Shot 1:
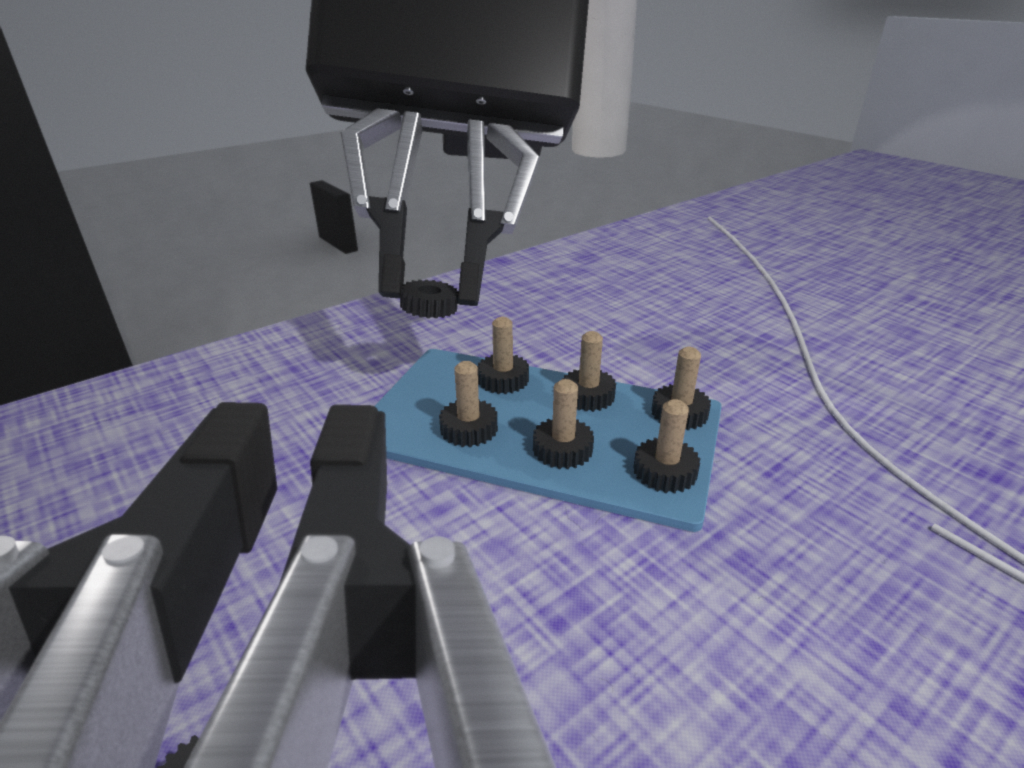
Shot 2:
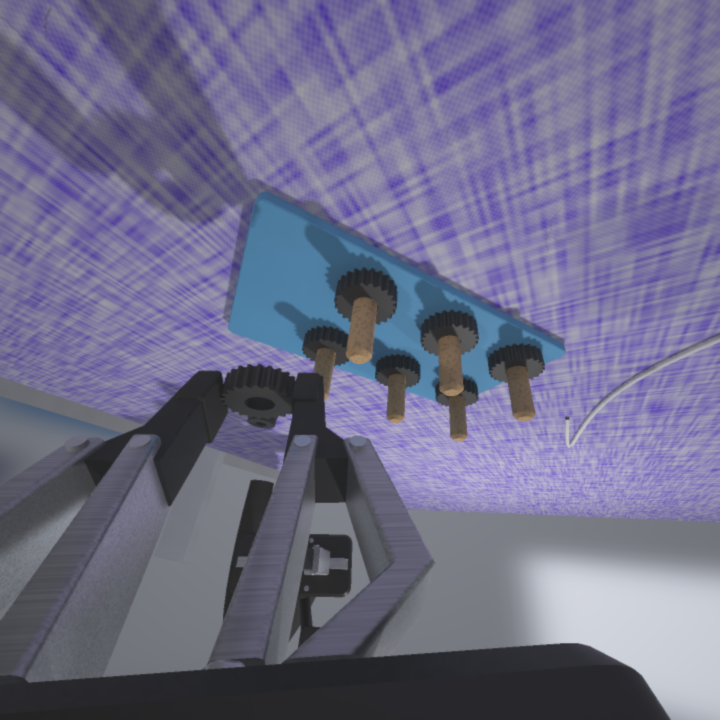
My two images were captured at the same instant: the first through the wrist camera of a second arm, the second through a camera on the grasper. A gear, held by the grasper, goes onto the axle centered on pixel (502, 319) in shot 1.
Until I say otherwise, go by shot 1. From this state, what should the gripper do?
Swing the gear's rear end 8° to the left and 3° nearer to the camera, pivoting on its leading end. Shift the gear 37.7 mm to the right and 6.9 mm further from the camera. Then guide it straight on.
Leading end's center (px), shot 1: (428, 307)
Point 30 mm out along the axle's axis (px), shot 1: (501, 266)
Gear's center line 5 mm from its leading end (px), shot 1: (429, 297)
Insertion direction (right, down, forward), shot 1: [0.00, 0.83, 0.55]
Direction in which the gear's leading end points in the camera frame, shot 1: [-0.12, 0.86, 0.49]
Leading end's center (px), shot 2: (263, 383)
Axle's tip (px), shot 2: (358, 359)
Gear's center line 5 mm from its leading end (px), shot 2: (261, 394)
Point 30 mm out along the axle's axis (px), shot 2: (349, 429)
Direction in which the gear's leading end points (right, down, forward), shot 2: [-0.04, -0.83, 0.55]
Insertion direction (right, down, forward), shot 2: [0.10, -0.86, 0.51]
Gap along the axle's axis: 12.3 mm
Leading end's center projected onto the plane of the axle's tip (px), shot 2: (270, 358)
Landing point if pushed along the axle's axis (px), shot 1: (430, 328)
